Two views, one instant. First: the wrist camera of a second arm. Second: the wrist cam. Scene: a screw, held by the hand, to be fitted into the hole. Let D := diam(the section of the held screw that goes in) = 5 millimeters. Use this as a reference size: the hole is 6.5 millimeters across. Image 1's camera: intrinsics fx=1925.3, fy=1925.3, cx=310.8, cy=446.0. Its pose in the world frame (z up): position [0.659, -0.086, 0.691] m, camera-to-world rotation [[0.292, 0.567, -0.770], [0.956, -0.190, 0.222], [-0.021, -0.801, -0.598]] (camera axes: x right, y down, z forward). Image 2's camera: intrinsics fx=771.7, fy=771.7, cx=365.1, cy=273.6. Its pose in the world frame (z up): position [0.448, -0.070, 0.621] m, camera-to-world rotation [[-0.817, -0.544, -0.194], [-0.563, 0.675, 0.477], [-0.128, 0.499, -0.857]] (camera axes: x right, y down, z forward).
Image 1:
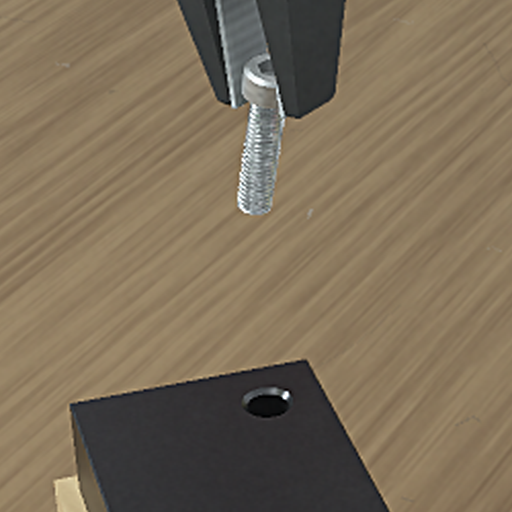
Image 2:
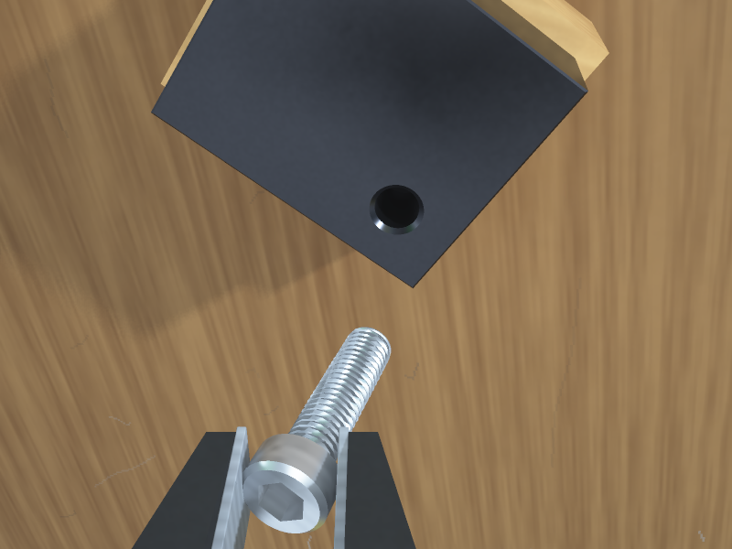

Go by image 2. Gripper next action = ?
Tilt the screw's back end 11 degrees right, pivoting on its tip. Shift the screw 0.001 m away from the camera. Then guide it straight in.
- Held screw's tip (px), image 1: (254, 205)
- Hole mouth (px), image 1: (267, 402)
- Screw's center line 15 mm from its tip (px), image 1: (266, 117)
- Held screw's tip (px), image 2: (369, 345)
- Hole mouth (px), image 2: (396, 210)
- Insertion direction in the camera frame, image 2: [0.13, -0.50, 0.86]
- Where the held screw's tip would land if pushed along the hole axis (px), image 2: (399, 206)
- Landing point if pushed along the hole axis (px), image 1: (262, 403)

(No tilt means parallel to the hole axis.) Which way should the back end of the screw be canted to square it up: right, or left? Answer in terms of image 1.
It should be canted left.

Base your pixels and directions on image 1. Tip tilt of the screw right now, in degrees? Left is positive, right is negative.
+8°
